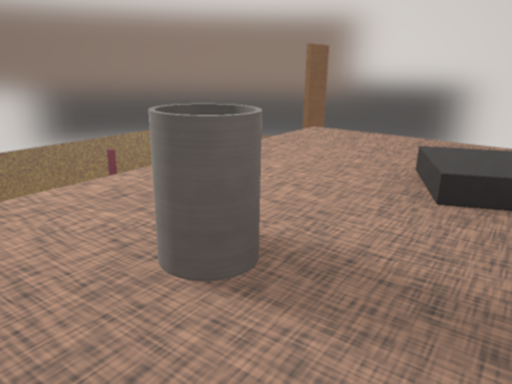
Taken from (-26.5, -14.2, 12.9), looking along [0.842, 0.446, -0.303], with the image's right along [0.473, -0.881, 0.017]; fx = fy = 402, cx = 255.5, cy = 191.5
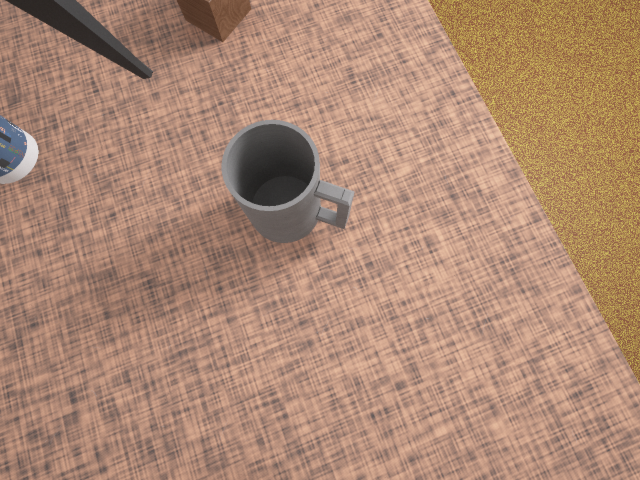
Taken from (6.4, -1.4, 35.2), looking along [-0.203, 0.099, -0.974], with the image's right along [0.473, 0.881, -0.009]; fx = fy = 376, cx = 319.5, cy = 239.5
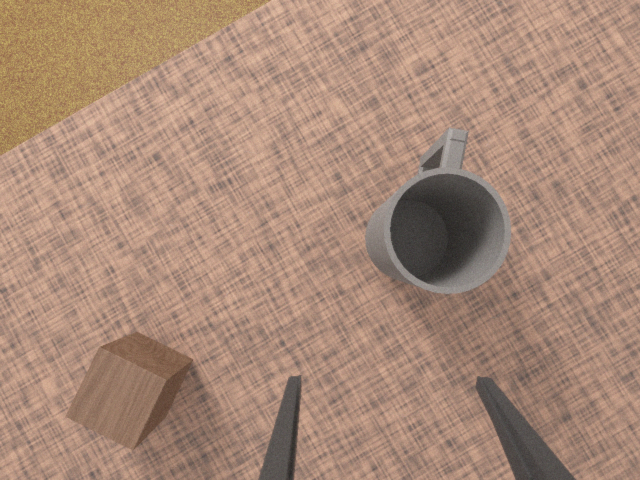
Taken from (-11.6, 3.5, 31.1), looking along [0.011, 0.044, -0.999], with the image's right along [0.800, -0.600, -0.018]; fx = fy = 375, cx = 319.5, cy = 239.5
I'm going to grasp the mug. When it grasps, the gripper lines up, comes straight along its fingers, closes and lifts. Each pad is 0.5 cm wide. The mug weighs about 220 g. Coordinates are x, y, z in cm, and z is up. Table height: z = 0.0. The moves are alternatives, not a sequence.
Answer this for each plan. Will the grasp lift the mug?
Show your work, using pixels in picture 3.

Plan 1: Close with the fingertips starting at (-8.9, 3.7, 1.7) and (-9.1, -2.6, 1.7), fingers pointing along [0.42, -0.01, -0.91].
Open fingertips: (353, 232) and (399, 299)
Their height above the table: 1.7 cm
Way in: clear.
The fingers overlap it by 0.4 cm from their tips.
They only catch its edge, so the first finger pushes it aside.
Answer: No.

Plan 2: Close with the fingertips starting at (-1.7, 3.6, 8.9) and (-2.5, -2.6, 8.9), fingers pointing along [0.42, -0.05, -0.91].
Open fingertips: (458, 154) and (513, 246)
Their height above the table: 8.9 cm
Way in: a finger hits the mug at (453, 155).
Answer: No.

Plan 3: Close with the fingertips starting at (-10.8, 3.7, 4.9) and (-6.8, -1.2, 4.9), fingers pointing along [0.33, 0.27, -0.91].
Open fingertips: (334, 247) and (423, 268)
Their height above the table: 4.9 cm
Way in: a finger hits the mug at (431, 288).
Answer: No.

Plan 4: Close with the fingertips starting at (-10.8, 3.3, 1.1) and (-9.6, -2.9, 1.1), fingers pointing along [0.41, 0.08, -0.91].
Open fingertips: (336, 251) and (395, 304)
Their height above the table: 1.1 cm
Way in: clear.
Between the pads: nothing. They close 1.2 cm to the side of it.
Answer: No.

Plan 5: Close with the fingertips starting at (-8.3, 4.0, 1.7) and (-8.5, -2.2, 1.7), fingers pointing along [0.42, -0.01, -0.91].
Open fingertips: (356, 225) and (402, 291)
Their height above the table: 1.7 cm
Way in: clear.
The fingers overlap it by 1.6 cm from their tips.
They meet a corner or a slope.
That's too steep for friction to hold.
Answer: No.

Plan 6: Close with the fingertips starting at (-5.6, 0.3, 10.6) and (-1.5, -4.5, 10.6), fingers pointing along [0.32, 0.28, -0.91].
Open fingertips: (450, 237) and (565, 262)
Their height above the table: 10.6 cm
Way in: clear.
Between the pads: nothing. They close 0.4 cm short of it.
Answer: No.
